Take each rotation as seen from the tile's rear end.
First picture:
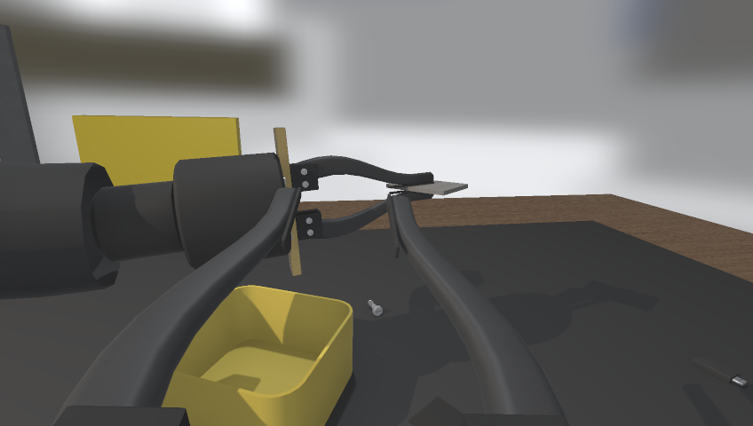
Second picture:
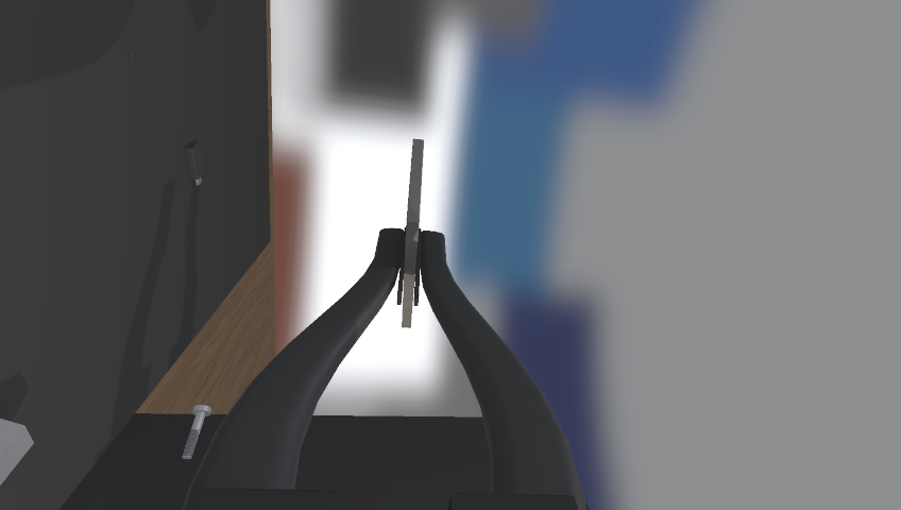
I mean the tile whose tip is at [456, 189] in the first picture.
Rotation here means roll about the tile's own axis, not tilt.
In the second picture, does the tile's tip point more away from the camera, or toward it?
Away
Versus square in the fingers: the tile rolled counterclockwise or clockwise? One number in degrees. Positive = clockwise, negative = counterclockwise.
0
